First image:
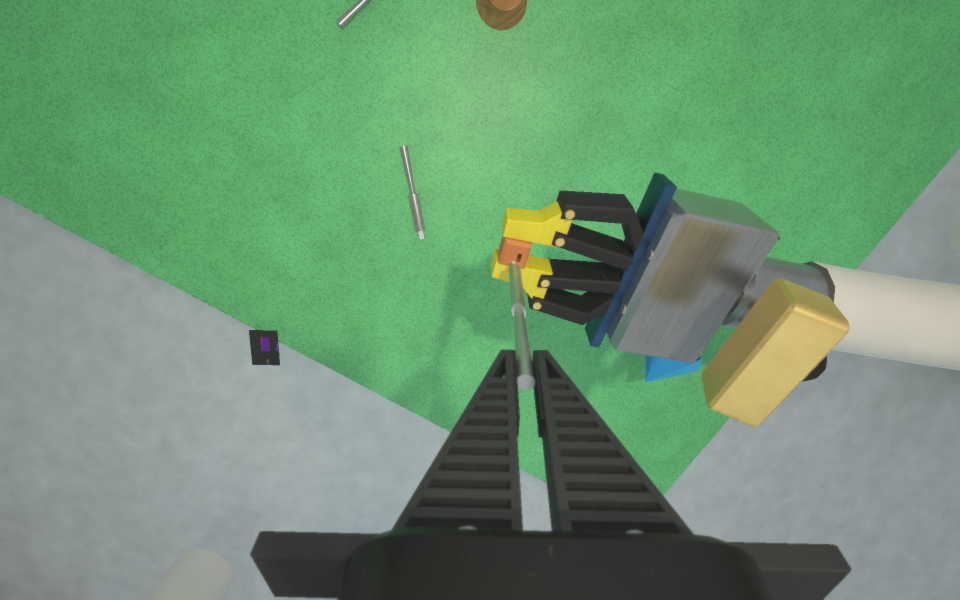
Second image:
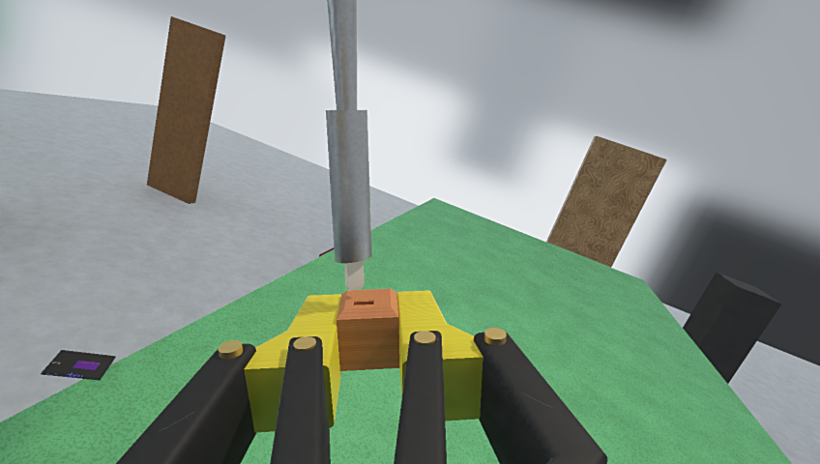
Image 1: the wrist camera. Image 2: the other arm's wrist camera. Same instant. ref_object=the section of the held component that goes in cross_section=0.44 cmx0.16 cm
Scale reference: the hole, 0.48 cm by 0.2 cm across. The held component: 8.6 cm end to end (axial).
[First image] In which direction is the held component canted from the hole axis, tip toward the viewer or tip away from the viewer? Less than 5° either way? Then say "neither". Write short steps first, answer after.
If it were straight, the held component would be seen about 30° from end-on
It's seen about 29° from end-on
Its tail end leans 30 - 29 = 1° toward the viewer, so its tip points away from the viewer
Answer: neither
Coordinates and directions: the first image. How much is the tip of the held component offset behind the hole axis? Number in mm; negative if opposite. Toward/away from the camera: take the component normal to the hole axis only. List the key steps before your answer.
The first image: tip at (514, 263), hole at (518, 258)
The second image: tip at (355, 288), hole at (363, 302)
Let g be the gap along the axis, d the offset away from the first image's camera, and s the offset to the right in the first image
s ≈ -2.6 mm
In the first image it looks 2.4 mm out along the axis: 0.48 g + 0.88 d + 0.01 s = 2.4
In the second image it looks 3.5 mm out along the axis: 0.89 g - 0.12 d - 0.43 s = 3.5
Solving: g = 2.8 mm, d = 1.2 mm
Answer: 1.2
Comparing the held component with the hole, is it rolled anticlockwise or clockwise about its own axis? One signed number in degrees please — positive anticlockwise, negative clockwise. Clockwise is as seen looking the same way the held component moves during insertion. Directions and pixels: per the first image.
29
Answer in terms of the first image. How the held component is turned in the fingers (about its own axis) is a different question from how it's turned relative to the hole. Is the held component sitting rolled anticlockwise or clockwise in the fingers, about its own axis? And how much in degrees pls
anticlockwise, 17°
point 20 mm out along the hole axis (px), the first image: (520, 278)
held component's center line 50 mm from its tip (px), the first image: (519, 321)
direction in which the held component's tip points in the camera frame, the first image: [0.02, -0.56, 0.83]
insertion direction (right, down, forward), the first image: [0.02, -0.57, 0.82]
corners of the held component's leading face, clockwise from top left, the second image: (348, 289), (359, 286), (361, 288), (350, 291)
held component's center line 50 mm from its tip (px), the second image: (345, 75)
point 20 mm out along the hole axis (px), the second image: (359, 224)
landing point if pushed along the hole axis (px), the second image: (355, 299)
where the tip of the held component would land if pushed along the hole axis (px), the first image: (513, 260)
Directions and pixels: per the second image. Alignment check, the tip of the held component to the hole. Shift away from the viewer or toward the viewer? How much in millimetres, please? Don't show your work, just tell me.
toward, 2.2 mm
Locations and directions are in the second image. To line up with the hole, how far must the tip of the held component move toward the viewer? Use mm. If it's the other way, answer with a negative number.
2.2
